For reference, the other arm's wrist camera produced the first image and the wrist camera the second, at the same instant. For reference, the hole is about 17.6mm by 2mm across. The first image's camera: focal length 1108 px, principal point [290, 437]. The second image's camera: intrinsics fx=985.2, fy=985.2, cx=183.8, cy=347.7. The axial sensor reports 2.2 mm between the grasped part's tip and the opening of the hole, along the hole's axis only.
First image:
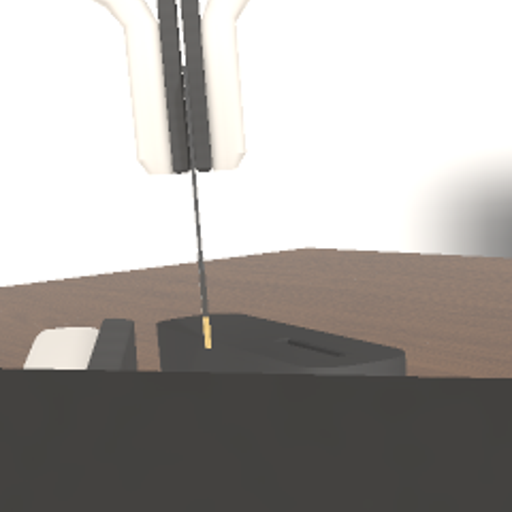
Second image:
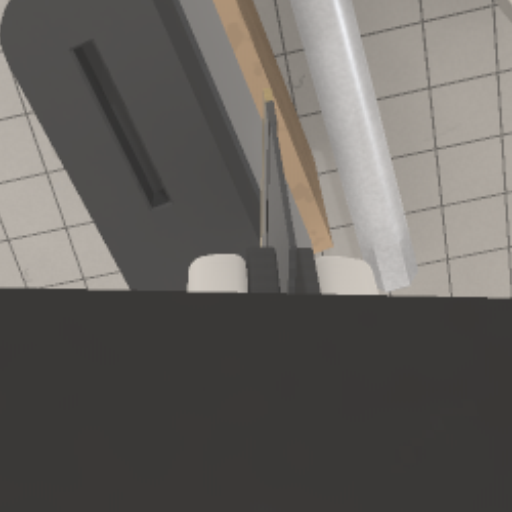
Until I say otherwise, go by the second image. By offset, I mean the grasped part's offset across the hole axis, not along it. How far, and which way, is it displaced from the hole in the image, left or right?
14 mm right
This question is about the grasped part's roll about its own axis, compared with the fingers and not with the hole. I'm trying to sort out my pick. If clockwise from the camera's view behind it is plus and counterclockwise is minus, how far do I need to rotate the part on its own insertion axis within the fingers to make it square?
2.2°
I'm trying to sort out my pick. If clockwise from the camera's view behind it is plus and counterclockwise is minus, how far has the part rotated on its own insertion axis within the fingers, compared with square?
-2.2°
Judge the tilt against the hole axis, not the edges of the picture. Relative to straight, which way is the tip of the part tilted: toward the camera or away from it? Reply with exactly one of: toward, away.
away
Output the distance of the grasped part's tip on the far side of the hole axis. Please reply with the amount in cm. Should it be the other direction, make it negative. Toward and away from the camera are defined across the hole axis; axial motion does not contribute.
0.3
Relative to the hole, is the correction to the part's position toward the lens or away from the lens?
Toward the lens
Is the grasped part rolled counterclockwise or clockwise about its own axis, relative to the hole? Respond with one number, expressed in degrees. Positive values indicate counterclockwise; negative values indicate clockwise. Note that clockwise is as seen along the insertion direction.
-22.1
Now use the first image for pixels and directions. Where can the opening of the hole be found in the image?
[311, 346]
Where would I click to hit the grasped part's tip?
[207, 334]
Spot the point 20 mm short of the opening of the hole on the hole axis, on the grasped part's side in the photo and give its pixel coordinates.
[301, 193]
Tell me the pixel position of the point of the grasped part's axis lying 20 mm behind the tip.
[194, 183]
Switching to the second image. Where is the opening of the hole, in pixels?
[123, 130]
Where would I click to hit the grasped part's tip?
[265, 172]
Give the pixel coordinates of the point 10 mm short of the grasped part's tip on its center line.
[270, 213]
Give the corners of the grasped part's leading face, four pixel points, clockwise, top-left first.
[263, 88], [271, 87], [267, 249], [260, 249]
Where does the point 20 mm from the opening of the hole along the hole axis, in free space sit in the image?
[106, 227]
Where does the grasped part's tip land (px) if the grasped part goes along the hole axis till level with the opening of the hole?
[264, 162]
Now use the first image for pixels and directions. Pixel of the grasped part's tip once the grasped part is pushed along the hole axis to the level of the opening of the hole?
[208, 350]
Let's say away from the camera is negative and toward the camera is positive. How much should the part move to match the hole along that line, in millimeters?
+3 mm
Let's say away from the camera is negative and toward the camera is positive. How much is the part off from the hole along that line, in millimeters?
-3 mm
